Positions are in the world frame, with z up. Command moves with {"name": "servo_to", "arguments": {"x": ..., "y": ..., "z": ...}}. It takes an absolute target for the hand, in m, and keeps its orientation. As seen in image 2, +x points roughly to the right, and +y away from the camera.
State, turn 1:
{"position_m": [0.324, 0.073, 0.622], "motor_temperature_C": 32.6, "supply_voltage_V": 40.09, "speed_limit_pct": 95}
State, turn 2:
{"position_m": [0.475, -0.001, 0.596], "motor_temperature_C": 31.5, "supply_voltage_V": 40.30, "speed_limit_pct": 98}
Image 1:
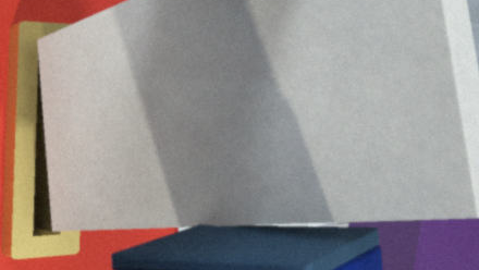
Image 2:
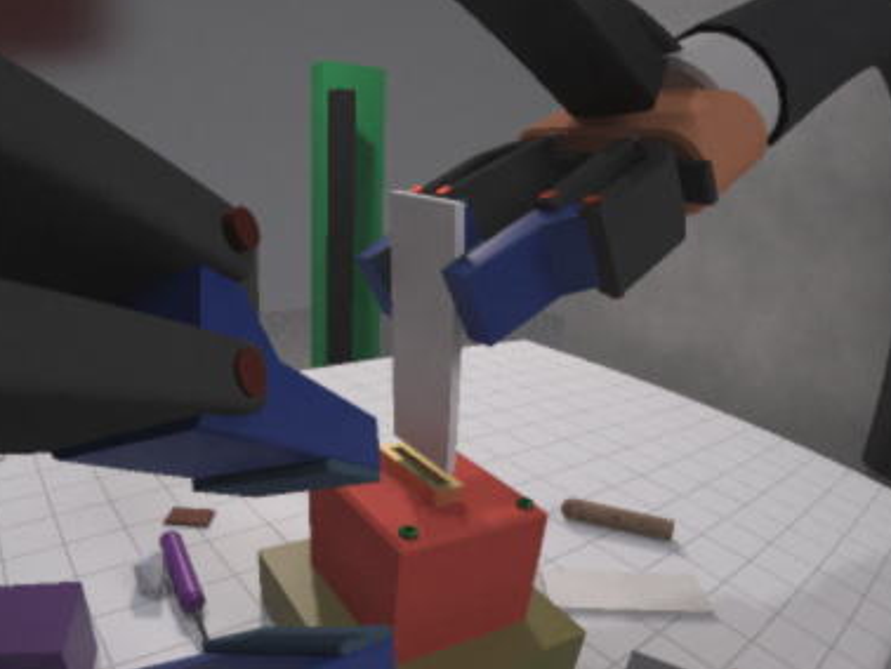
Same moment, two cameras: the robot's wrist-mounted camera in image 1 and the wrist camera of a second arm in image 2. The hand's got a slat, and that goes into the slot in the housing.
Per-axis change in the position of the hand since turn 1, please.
[0.151, -0.074, -0.026]
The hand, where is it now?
[0.475, -0.001, 0.596]
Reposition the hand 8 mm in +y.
{"name": "servo_to", "arguments": {"x": 0.475, "y": 0.007, "z": 0.596}}
